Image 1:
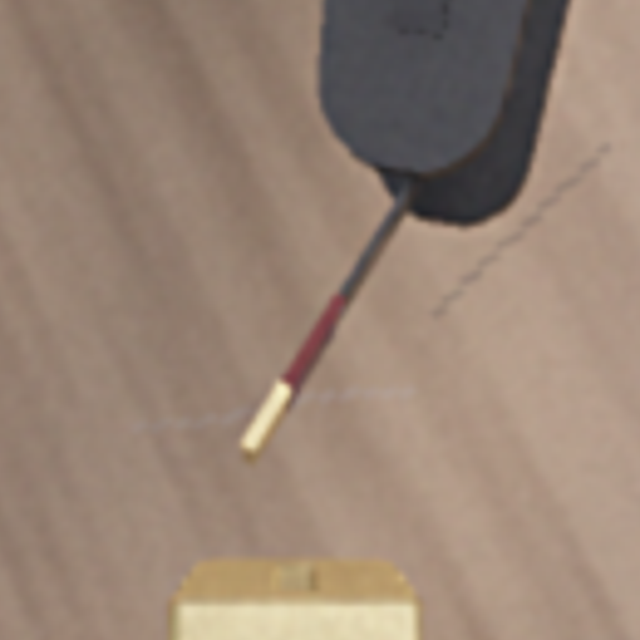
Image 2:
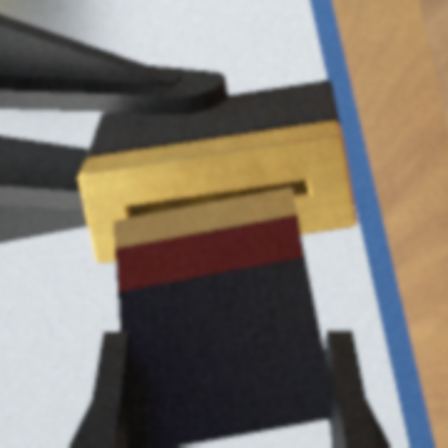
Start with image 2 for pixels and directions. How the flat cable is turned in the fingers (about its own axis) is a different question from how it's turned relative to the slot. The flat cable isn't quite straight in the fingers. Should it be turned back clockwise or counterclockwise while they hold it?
It should be turned back clockwise, 8 degrees.
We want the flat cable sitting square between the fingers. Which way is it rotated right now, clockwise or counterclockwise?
Right now it's rotated counterclockwise, by 8°.
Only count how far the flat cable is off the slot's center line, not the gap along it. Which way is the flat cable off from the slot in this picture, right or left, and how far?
Left, 2 mm
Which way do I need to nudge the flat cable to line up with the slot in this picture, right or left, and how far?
Right, 2 mm
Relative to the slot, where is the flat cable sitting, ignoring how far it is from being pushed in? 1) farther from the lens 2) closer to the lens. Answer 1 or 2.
2
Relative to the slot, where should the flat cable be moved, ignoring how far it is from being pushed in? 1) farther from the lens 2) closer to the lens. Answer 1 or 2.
1
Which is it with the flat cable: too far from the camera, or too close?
Too close to the camera, 3 mm.
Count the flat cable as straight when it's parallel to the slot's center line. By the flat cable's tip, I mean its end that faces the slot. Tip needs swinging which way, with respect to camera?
Away from the camera.
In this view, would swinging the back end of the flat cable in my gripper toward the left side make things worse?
No
